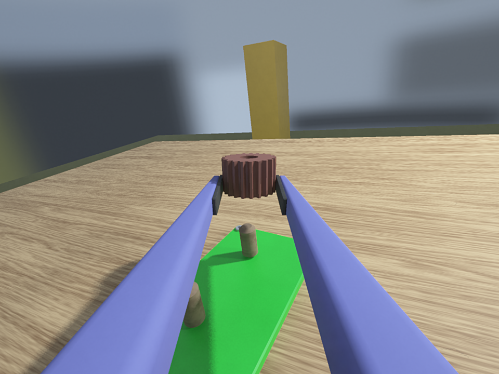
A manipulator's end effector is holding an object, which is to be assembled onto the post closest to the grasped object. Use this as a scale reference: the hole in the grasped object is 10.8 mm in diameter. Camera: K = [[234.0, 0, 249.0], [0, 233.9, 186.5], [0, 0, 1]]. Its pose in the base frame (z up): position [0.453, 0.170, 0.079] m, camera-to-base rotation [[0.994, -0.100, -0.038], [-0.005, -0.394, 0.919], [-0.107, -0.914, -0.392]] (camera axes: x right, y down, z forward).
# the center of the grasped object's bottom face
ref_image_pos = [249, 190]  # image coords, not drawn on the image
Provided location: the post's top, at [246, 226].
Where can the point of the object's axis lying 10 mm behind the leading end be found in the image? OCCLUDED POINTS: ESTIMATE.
[249, 173]

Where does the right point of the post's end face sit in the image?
[251, 225]

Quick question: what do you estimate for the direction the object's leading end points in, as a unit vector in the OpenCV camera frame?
[0.02, 0.96, 0.28]

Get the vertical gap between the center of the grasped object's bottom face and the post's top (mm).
23.2

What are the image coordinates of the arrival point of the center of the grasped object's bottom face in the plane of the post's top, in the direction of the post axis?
[253, 223]

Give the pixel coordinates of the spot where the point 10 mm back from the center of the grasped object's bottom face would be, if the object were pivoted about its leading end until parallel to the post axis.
[247, 174]

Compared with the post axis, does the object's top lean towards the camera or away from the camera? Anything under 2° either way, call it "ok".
Away

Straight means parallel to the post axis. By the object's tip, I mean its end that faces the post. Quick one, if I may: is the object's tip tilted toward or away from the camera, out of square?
Toward

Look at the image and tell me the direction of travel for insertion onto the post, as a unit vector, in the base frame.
[0.00, 0.00, -1.00]

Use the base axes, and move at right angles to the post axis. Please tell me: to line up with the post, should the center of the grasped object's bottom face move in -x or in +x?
-x

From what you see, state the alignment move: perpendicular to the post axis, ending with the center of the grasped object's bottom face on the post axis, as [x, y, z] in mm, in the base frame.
[-4.2, -2.2, 0.0]

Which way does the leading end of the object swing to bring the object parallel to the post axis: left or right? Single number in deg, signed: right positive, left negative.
5

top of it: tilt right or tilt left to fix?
left
